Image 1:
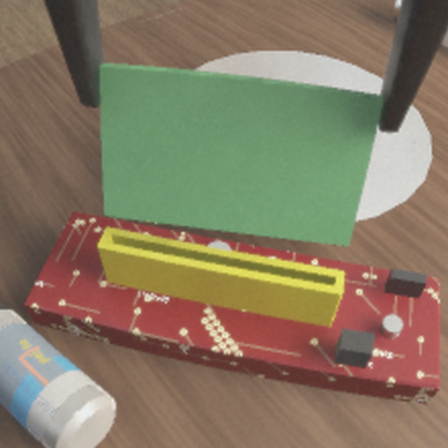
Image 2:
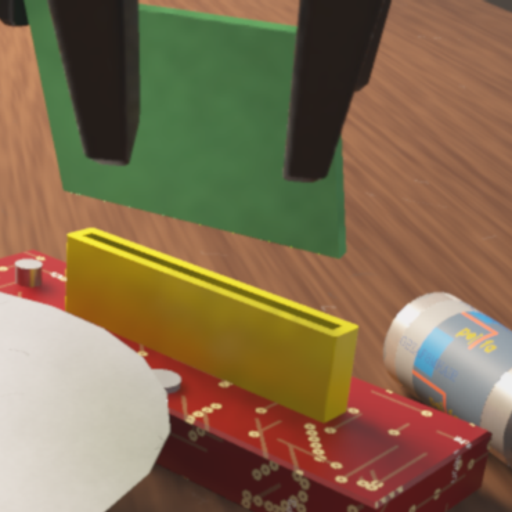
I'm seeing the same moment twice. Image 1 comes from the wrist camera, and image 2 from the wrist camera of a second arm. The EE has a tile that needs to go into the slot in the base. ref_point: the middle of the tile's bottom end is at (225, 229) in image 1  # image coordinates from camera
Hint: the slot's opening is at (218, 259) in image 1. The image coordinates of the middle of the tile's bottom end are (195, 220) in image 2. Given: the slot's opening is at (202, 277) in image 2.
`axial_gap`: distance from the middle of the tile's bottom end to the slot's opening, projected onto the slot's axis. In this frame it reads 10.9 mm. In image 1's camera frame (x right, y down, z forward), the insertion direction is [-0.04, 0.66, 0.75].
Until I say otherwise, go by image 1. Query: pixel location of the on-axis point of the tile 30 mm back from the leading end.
(237, 113)

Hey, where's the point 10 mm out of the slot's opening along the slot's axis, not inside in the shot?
(218, 235)

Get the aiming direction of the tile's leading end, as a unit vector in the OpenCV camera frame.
[-0.10, 0.83, 0.54]

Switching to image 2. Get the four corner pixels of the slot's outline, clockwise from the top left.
(80, 235), (92, 232), (343, 325), (332, 330)

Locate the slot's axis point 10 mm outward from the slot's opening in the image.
(207, 225)

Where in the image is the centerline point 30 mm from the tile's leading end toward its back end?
(175, 61)

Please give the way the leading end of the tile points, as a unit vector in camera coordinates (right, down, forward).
[0.10, 0.77, 0.63]

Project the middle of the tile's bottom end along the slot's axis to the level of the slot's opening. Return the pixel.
(191, 277)

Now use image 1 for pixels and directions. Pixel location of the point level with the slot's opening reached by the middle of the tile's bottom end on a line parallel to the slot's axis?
(225, 256)

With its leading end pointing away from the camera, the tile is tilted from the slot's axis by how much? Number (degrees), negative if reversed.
-15

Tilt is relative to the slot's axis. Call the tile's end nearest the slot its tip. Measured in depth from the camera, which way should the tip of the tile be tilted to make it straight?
Away from the camera

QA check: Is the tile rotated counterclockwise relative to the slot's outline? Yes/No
Yes

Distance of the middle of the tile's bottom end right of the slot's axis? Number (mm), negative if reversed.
2

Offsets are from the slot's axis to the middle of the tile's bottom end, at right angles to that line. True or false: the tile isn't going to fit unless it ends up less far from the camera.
True

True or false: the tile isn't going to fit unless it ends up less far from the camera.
True
